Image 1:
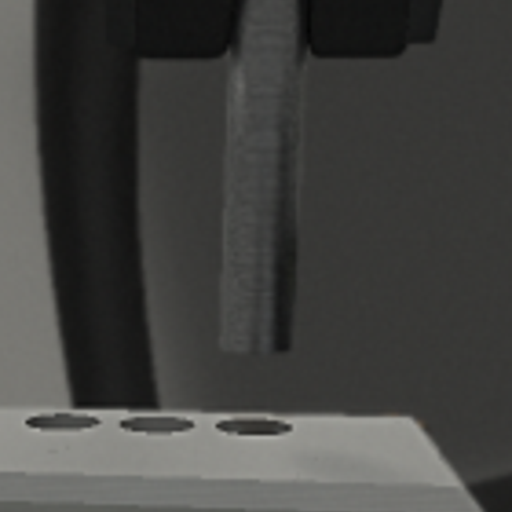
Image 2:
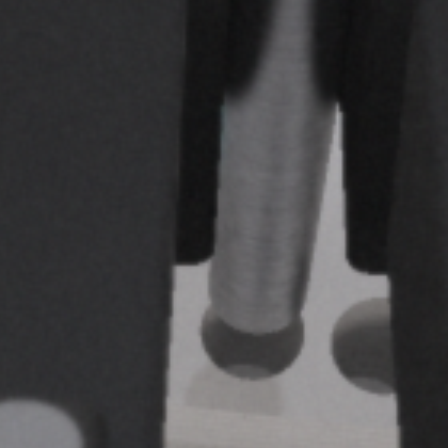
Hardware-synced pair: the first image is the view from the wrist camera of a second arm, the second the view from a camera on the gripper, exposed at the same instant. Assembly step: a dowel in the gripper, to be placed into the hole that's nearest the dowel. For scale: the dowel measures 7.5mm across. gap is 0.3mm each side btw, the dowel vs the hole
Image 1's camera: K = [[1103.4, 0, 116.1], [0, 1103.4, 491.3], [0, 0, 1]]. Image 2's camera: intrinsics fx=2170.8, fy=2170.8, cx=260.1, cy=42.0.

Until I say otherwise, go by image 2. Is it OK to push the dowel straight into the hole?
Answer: Yes. It's lined up and straight, so guide it straight in.
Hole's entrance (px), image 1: (253, 426)
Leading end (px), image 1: (256, 348)
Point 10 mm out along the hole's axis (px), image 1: (257, 331)
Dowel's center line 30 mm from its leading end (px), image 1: (268, 34)
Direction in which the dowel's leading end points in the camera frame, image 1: [0.00, 0.96, 0.28]
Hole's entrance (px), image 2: (252, 331)
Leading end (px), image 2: (257, 287)
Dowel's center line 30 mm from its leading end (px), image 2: (280, 88)
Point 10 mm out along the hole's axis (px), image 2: (258, 277)
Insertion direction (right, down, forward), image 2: [-0.05, 0.51, 0.86]
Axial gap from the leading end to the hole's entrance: 8.2 mm
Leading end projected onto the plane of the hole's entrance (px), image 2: (252, 331)
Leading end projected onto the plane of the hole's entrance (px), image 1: (253, 426)
